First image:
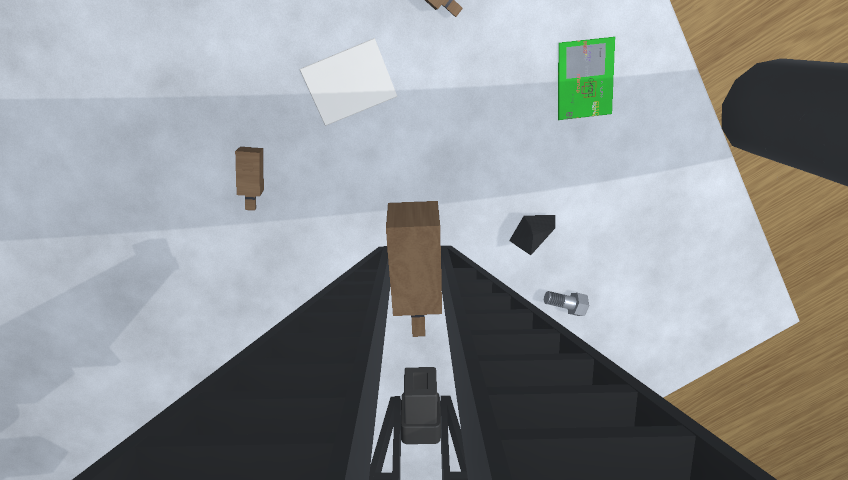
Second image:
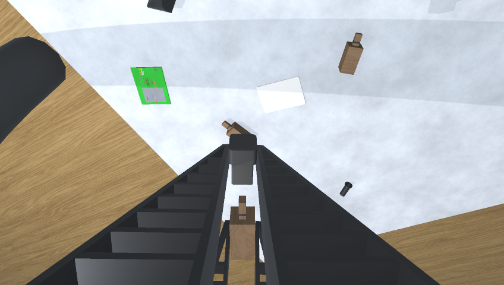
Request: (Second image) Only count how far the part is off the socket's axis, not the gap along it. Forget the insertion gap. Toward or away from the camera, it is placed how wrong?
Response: Too far away from the camera

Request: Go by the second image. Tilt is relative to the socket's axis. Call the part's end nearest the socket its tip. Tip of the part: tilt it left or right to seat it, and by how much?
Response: Right by 2°

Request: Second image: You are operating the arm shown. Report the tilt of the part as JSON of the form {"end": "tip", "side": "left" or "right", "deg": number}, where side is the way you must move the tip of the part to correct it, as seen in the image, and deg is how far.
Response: {"end": "tip", "side": "right", "deg": 2}
